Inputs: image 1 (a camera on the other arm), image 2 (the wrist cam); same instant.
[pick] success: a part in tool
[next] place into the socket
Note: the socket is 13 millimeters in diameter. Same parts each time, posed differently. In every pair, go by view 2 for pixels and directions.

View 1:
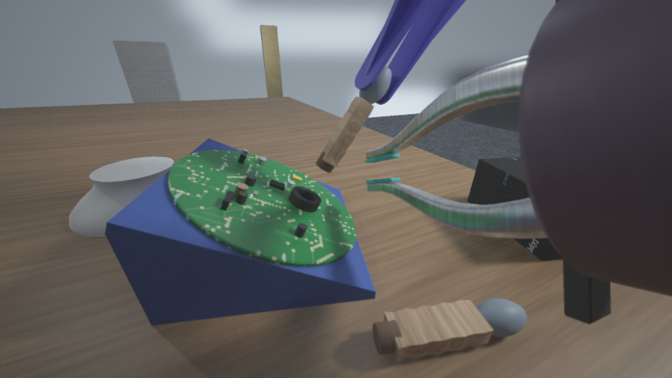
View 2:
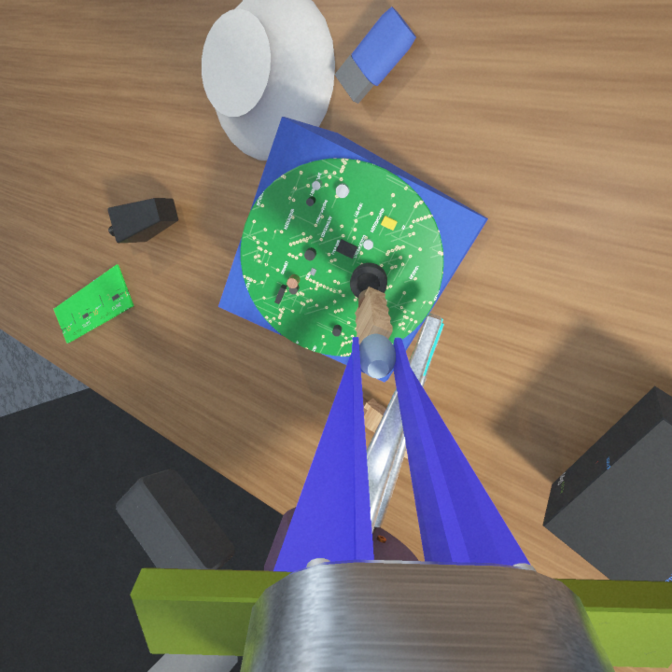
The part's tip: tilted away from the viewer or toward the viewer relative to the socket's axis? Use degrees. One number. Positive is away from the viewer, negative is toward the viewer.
1
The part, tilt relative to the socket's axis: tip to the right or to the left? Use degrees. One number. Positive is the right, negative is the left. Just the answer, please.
-7
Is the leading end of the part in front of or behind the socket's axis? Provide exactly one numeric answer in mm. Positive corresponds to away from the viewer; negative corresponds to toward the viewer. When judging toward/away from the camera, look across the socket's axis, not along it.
0
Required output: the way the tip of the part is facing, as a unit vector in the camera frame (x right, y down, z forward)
[0.02, -0.46, 0.89]

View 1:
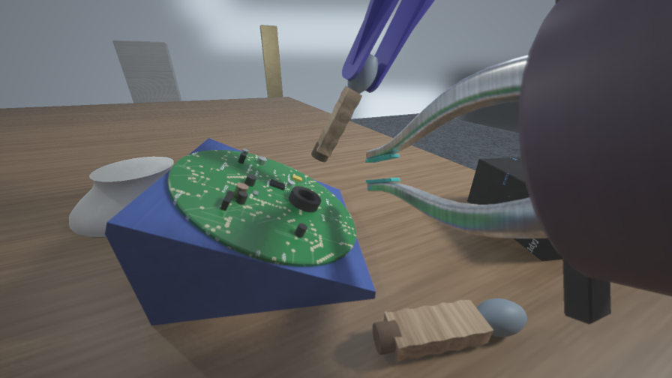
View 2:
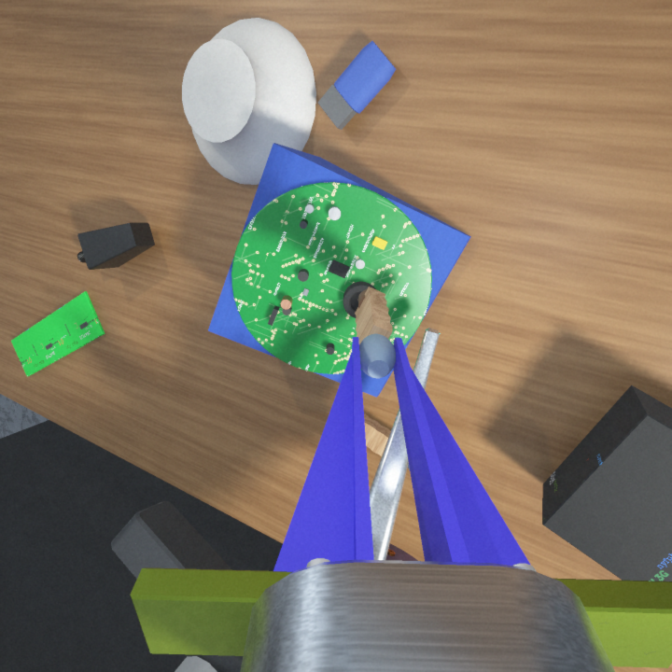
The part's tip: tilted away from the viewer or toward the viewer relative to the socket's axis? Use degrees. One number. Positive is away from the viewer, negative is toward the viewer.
-2
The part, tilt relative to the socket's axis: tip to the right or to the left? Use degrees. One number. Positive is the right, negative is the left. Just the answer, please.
0
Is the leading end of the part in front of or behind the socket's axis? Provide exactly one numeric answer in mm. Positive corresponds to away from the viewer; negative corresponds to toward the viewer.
-10
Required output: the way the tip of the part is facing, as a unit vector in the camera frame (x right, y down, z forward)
[0.02, -0.46, 0.89]

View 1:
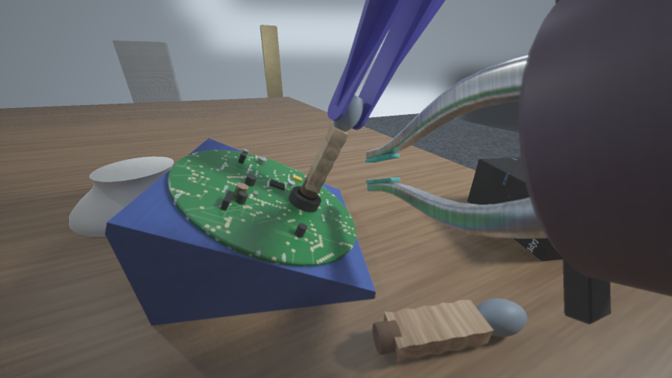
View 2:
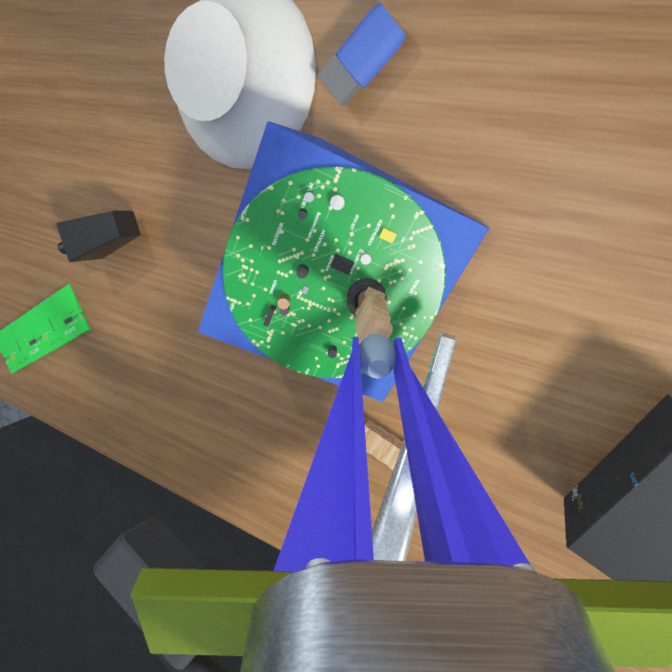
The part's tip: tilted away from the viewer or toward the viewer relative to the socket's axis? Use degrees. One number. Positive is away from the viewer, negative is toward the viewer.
0
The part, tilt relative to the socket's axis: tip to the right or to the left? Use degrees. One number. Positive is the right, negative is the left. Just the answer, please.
0
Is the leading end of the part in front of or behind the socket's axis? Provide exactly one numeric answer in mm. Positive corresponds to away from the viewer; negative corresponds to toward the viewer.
-1
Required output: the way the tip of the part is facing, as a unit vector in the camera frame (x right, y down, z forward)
[0.02, -0.46, 0.89]

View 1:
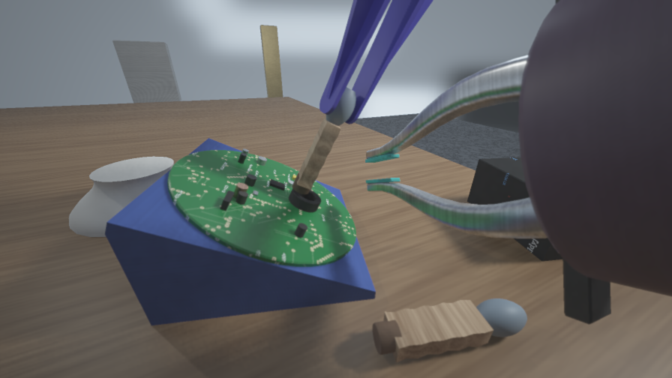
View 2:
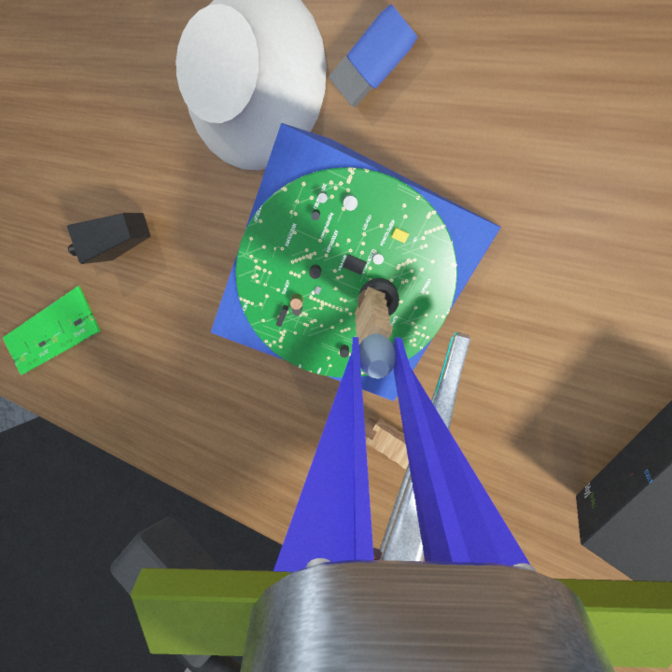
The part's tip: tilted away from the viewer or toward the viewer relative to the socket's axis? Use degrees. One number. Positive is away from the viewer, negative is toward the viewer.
0
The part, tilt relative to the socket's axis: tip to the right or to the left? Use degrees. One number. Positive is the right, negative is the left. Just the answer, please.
0
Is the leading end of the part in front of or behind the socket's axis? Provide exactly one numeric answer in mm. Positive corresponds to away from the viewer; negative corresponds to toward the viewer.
-3
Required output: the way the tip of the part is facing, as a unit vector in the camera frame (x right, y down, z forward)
[0.02, -0.46, 0.89]

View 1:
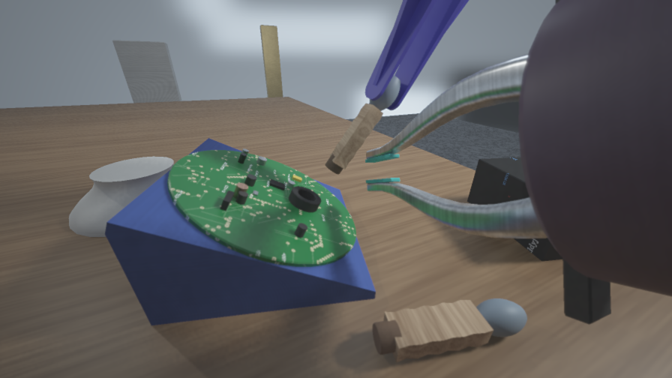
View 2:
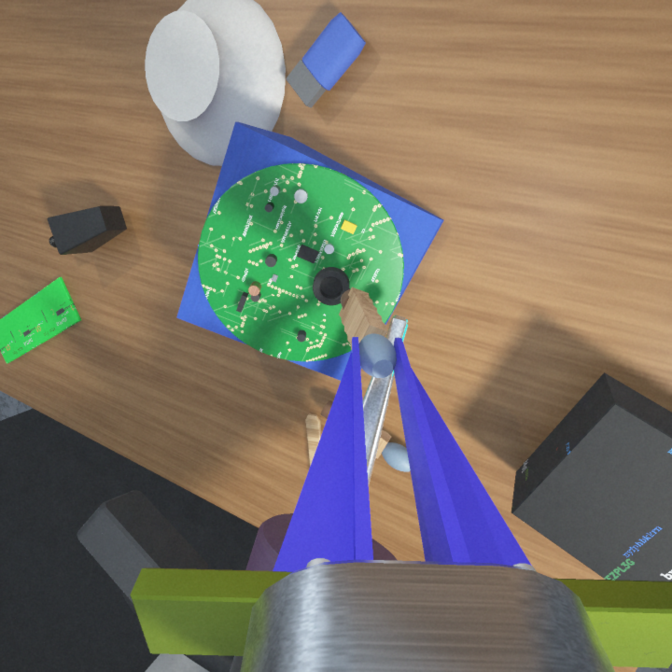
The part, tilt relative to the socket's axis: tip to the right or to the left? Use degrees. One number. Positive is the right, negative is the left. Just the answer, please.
-9
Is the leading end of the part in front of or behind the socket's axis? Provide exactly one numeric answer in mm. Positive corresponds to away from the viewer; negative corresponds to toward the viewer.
-2
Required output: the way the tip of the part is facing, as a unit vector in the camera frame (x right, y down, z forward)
[-0.14, -0.46, 0.88]
